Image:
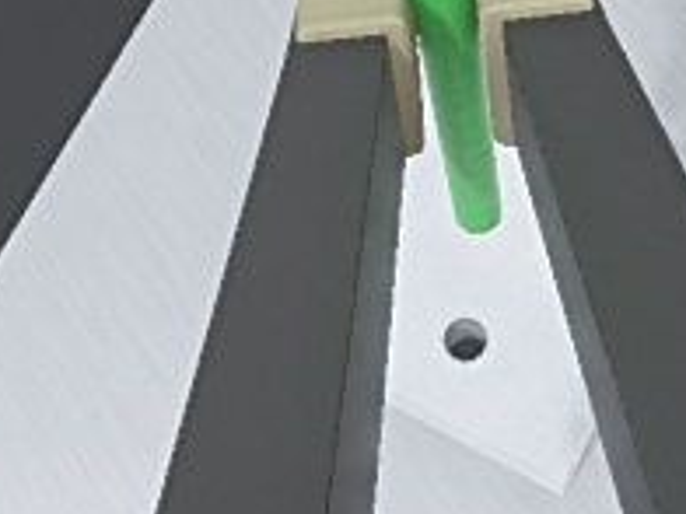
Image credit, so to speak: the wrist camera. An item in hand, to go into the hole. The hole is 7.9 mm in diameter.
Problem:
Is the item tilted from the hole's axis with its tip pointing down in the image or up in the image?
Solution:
Down
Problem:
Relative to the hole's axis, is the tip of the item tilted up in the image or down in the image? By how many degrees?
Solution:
4° down
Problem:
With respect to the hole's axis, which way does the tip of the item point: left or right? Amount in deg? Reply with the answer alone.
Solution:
0°
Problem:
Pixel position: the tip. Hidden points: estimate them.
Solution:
[478, 211]
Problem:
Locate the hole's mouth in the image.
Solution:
[465, 338]
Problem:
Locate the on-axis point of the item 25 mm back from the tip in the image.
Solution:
[466, 137]
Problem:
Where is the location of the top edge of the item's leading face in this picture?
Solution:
[477, 188]
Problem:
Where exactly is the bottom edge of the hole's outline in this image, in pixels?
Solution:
[466, 360]
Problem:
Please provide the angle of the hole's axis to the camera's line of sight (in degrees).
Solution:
11
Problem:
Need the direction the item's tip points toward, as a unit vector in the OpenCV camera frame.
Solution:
[0.16, 0.49, 0.86]
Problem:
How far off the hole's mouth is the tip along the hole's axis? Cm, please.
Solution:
Unclear from nearly end-on: roughly 6.40 to 9.40 cm. A side view would help.
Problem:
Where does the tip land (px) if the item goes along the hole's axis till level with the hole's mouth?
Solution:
[498, 336]
